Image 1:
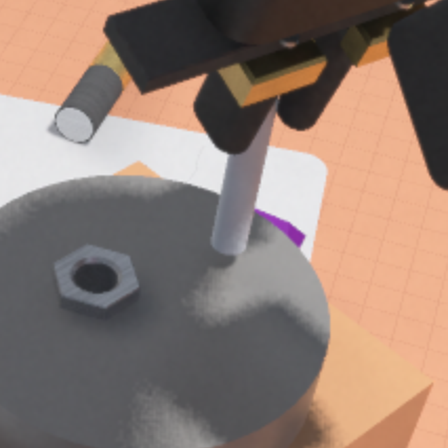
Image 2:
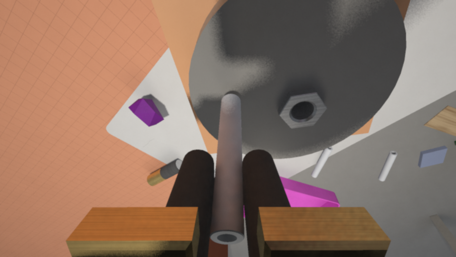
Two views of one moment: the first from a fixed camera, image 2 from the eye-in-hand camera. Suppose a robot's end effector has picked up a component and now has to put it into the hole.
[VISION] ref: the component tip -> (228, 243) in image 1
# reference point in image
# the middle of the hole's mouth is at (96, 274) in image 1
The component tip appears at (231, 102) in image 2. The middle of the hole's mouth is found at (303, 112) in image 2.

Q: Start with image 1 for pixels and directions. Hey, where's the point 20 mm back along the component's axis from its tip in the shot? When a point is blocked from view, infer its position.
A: (240, 189)
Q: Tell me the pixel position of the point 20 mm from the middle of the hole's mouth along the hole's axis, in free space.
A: (101, 222)
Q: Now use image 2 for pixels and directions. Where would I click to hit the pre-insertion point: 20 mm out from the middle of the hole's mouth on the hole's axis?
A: (313, 136)
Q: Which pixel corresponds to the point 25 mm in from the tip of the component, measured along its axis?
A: (230, 134)
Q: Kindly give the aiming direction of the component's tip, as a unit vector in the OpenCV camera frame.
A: [0.03, -0.67, 0.74]
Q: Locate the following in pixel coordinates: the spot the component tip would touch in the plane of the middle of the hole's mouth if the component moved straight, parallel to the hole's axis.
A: (230, 100)
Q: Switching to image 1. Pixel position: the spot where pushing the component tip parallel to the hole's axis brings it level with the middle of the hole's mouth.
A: (227, 247)
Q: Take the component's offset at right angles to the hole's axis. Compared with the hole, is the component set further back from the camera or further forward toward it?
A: Further back
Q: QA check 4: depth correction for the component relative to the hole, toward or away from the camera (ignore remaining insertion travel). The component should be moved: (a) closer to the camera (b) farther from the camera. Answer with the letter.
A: a
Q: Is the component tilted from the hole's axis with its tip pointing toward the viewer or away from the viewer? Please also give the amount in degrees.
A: 2° toward
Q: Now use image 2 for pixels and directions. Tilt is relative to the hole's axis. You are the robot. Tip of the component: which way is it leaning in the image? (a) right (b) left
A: a
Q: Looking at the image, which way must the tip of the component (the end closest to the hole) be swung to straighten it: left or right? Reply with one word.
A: left
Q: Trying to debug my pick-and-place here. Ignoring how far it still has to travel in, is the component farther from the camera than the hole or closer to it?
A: Closer
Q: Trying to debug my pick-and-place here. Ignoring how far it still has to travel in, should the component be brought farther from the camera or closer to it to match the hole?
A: Farther
